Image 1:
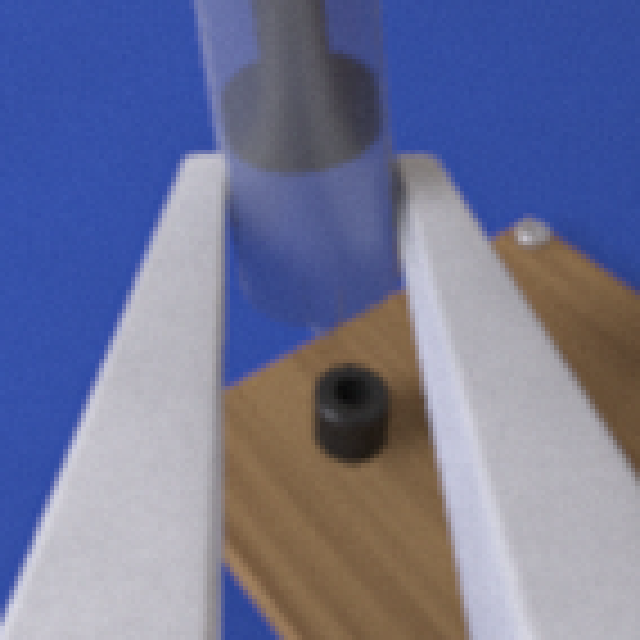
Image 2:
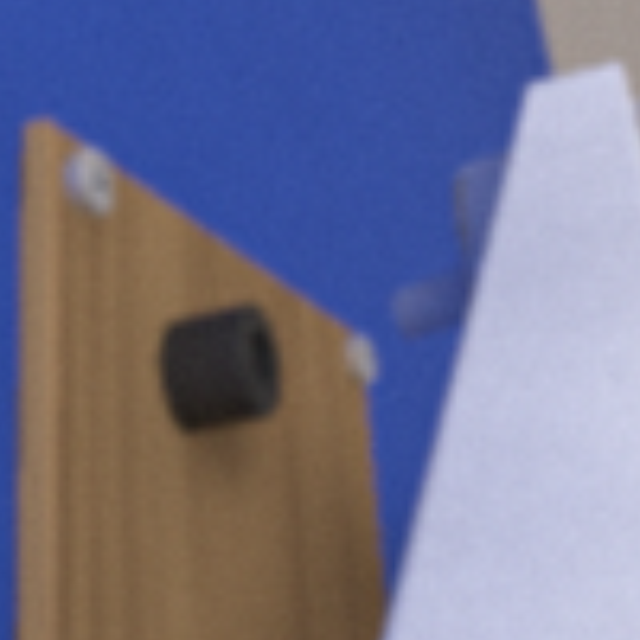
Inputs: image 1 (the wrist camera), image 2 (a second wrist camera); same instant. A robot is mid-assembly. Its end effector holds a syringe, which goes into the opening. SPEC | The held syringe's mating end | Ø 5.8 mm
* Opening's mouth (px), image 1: (352, 391)
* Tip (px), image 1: (327, 328)
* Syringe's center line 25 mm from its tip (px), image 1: (310, 191)
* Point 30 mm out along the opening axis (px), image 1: (359, 244)
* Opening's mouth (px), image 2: (262, 358)
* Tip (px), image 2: (402, 316)
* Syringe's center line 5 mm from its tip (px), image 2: (446, 300)
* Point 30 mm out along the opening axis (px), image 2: (529, 299)
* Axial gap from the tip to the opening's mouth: 17.8 mm
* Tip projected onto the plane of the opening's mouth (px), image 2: (240, 352)
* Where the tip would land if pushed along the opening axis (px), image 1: (324, 413)
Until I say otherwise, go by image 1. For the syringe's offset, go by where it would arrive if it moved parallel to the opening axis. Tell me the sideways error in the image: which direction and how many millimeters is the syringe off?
Left, 4.3 mm
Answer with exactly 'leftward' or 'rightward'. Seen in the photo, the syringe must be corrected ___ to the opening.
rightward
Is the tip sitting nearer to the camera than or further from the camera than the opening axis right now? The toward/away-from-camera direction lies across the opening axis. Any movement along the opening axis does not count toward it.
Nearer
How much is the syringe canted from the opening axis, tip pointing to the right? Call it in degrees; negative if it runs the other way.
6.9
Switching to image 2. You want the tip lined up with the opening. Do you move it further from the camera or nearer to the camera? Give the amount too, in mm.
6.3 mm further
